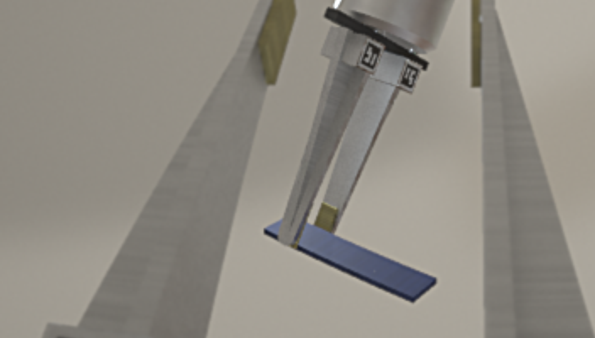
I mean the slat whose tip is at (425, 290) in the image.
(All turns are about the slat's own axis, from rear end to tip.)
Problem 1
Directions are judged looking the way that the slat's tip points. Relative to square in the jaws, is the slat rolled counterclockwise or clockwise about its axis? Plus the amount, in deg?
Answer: clockwise, 29°
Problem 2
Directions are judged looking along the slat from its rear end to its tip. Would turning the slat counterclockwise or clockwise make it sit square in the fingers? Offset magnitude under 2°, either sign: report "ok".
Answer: counterclockwise
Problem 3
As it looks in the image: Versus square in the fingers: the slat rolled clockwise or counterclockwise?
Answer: counterclockwise
